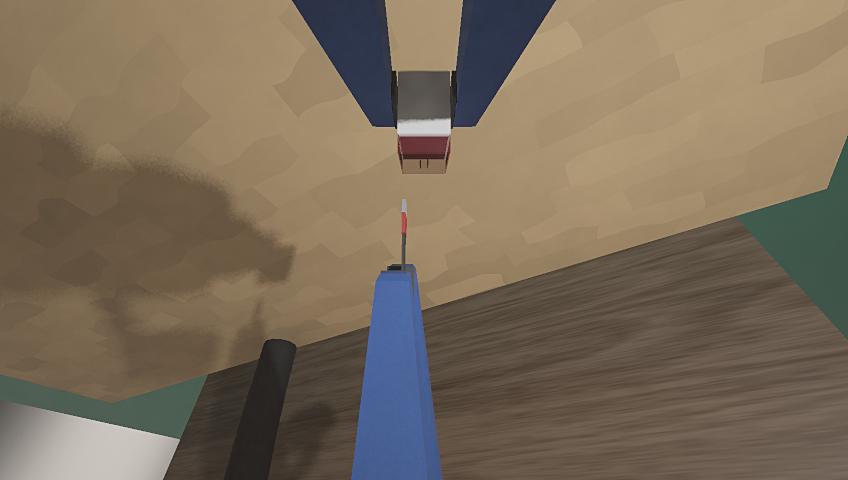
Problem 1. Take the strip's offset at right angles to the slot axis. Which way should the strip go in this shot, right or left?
It should go right.
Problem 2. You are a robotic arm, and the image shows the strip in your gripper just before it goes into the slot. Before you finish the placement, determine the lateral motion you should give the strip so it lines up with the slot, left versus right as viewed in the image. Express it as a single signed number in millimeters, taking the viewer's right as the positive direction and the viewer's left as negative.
+5.8 mm
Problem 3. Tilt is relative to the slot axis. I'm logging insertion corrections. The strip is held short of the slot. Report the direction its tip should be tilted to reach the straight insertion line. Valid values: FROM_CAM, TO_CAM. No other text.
TO_CAM
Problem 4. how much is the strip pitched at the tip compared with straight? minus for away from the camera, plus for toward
-7°
